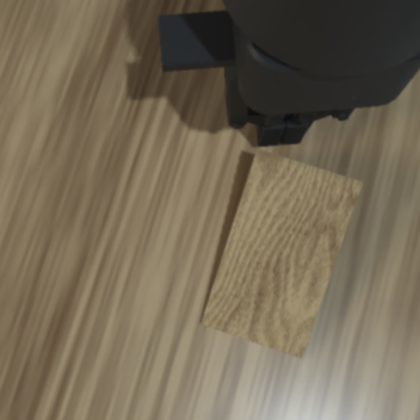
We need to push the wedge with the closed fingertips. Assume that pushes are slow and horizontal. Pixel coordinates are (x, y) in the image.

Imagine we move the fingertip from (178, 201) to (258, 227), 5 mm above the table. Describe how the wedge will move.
It slides along with almost no turn.
